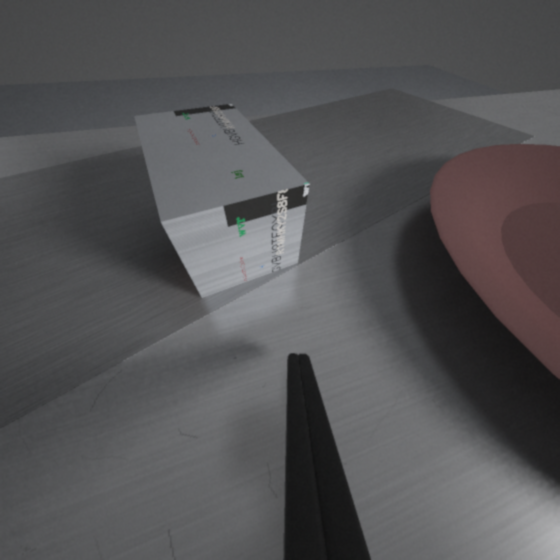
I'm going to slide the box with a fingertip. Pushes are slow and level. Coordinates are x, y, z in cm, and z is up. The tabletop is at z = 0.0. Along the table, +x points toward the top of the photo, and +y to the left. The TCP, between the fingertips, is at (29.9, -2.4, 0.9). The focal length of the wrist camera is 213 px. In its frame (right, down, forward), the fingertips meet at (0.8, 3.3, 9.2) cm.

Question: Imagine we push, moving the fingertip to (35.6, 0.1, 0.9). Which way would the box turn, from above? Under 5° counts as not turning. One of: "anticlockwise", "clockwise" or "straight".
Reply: straight

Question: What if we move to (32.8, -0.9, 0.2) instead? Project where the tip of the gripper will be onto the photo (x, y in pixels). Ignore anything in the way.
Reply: (265, 306)
